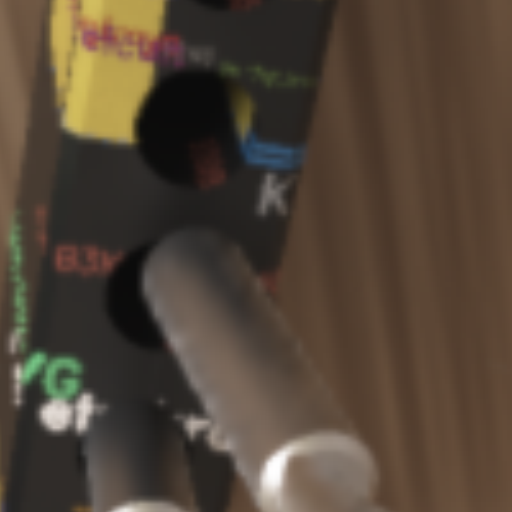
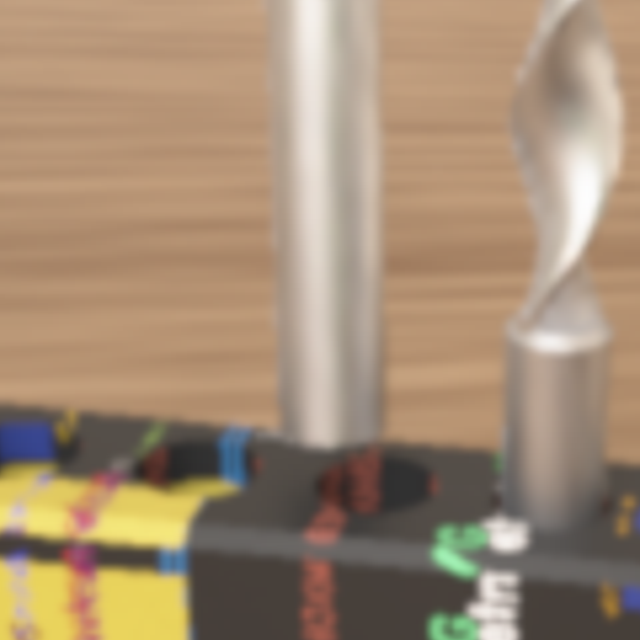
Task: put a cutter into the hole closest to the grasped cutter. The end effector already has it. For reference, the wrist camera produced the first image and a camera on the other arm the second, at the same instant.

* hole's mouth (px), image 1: (164, 296)
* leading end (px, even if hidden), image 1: (191, 272)
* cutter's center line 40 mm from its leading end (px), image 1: (296, 450)
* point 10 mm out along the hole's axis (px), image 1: (172, 339)
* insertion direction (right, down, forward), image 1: [-0.14, -0.58, 0.80]
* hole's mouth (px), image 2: (377, 484)
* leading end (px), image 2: (333, 439)
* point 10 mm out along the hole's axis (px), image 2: (376, 400)
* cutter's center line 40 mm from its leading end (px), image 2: (324, 61)
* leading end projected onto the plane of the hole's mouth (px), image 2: (334, 472)
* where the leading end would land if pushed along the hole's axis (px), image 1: (188, 256)
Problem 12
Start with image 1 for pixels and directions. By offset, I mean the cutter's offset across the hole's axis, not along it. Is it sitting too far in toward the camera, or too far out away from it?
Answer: Too far in toward the camera
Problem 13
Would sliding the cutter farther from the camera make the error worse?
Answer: No
